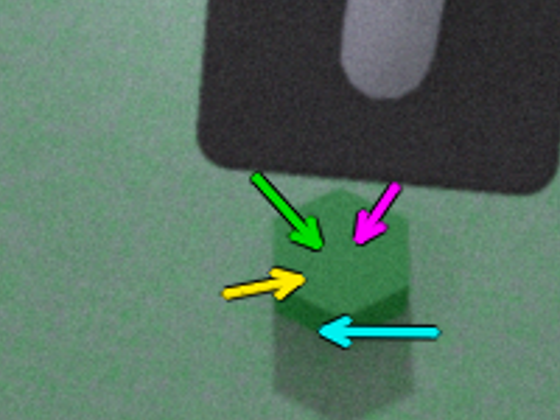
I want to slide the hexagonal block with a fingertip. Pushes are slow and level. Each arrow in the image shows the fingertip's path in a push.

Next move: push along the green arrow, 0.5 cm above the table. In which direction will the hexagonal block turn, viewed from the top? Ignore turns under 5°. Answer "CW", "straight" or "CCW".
straight
